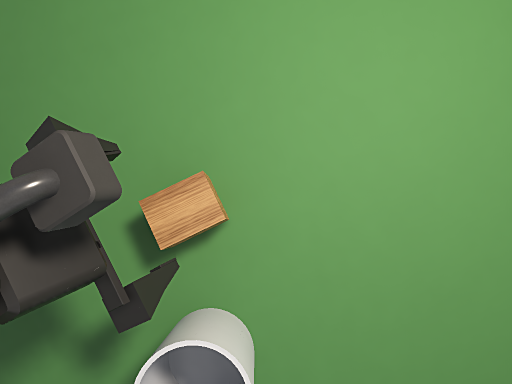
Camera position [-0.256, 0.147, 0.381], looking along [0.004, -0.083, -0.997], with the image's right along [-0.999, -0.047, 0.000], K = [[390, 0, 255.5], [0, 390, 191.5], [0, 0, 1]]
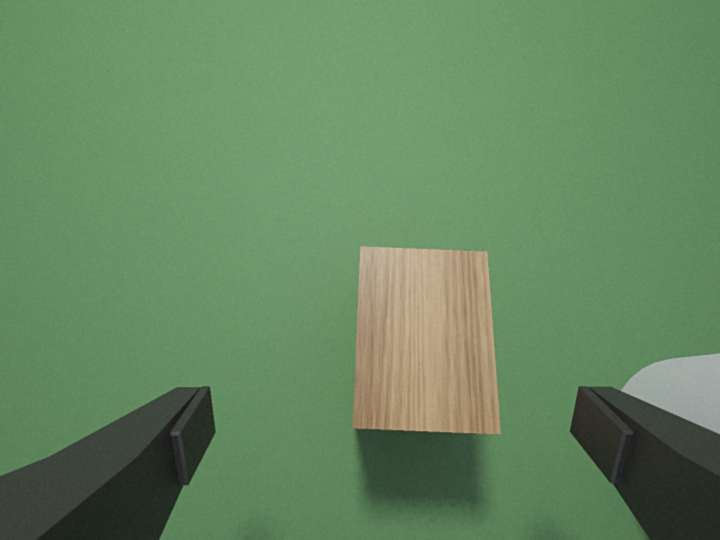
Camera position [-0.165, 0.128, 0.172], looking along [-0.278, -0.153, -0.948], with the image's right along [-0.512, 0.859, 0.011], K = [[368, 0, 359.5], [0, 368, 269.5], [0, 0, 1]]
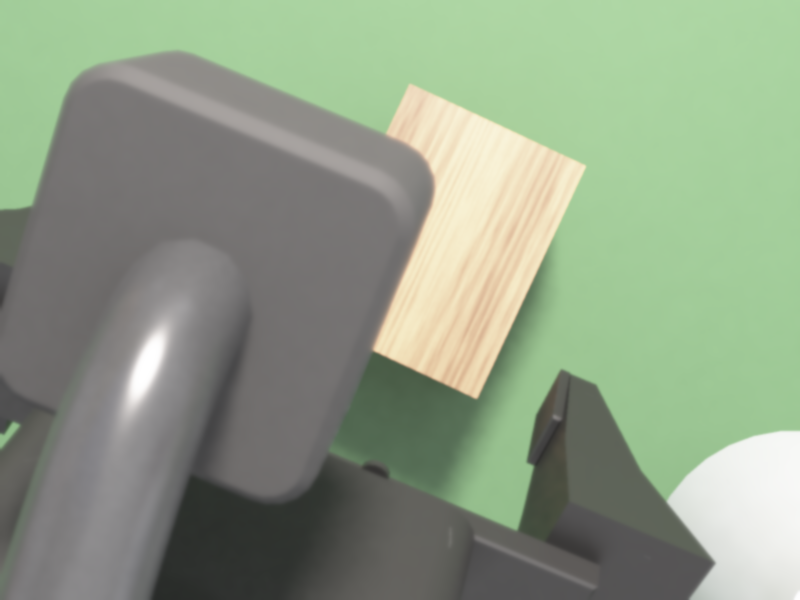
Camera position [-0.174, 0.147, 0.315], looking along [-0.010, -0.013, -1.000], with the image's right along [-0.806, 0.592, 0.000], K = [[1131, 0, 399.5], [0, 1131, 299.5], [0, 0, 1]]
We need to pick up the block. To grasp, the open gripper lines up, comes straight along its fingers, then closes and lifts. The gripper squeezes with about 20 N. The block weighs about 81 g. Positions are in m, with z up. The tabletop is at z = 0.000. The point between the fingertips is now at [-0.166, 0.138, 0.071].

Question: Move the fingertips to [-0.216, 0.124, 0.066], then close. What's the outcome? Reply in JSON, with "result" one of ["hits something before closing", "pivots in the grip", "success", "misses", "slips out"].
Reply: {"result": "misses"}

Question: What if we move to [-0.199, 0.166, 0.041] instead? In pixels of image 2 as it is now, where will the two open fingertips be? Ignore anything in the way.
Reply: [366, 362] and [632, 362]

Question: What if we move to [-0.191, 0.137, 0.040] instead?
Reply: [283, 340] and [545, 340]

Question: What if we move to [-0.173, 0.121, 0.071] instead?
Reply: [178, 352] and [522, 352]

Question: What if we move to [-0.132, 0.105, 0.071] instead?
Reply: [16, 464] and [395, 463]
